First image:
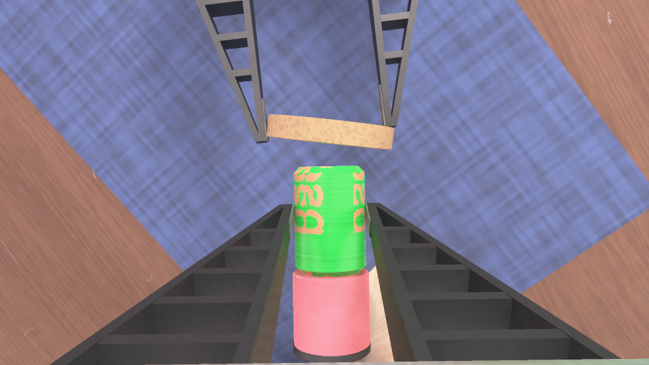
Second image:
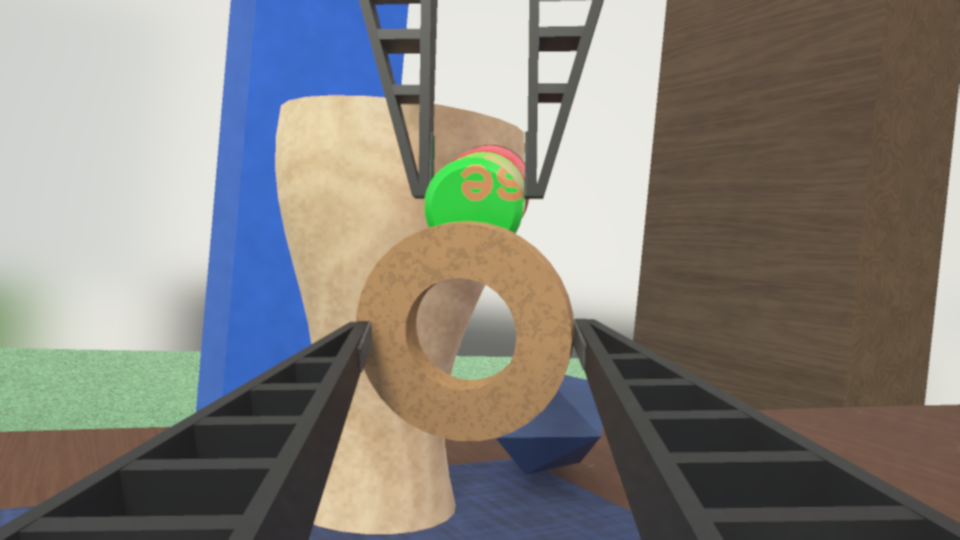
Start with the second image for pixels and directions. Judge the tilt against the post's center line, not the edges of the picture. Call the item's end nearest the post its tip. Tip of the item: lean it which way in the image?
Left

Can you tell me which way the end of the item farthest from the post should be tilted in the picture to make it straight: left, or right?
Right

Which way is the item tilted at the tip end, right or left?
Right

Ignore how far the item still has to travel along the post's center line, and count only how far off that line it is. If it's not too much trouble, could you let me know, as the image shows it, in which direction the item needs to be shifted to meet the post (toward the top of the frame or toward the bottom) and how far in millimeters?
Toward the top of the frame, 25.7 mm

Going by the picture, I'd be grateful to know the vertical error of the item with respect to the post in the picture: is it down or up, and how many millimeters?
Down, 25.7 mm

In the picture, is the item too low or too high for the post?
It's too low in the picture.

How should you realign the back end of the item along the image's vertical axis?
Tilt it down

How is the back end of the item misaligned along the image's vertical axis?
Tilted up

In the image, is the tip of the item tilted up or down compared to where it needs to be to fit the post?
down
